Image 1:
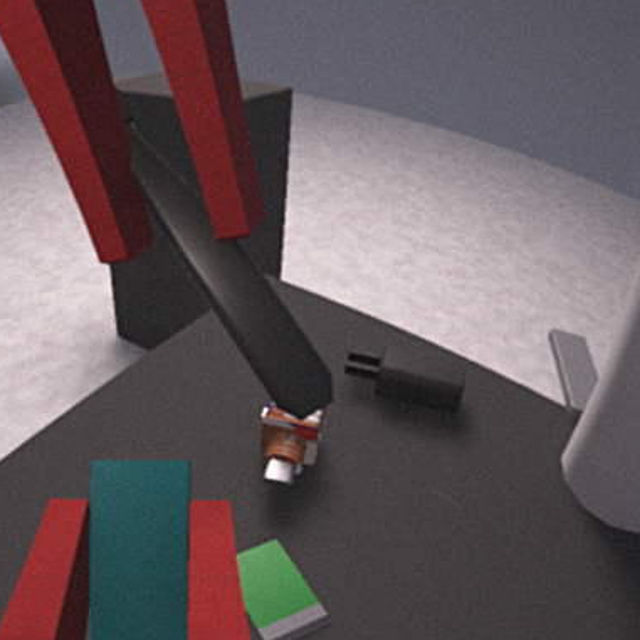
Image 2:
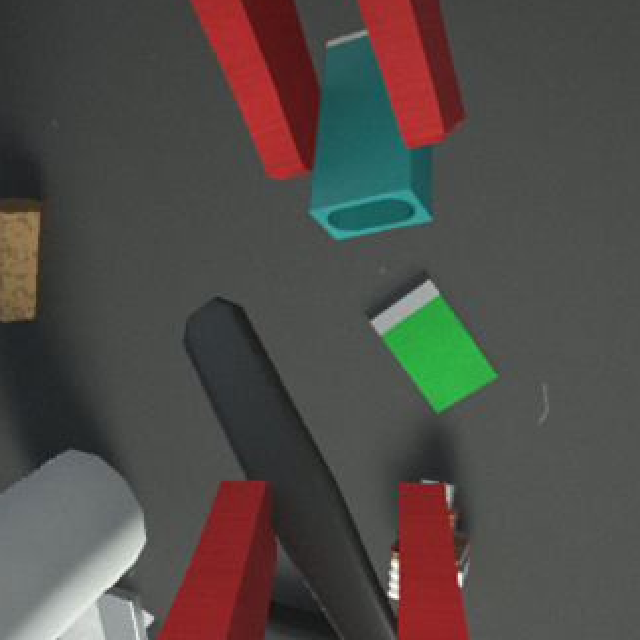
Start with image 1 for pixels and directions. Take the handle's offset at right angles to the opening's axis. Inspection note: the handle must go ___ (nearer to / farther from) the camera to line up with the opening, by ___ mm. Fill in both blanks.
Nearer to, 3.3 mm

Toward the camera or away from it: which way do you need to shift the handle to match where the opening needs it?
Toward

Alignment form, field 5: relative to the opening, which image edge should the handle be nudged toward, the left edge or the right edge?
Left edge

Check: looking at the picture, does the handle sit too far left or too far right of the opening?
Too far right

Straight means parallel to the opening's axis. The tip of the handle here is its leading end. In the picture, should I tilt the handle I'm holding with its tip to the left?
Yes

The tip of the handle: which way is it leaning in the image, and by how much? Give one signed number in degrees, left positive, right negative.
-31.7°

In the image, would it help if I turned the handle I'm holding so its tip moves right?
No
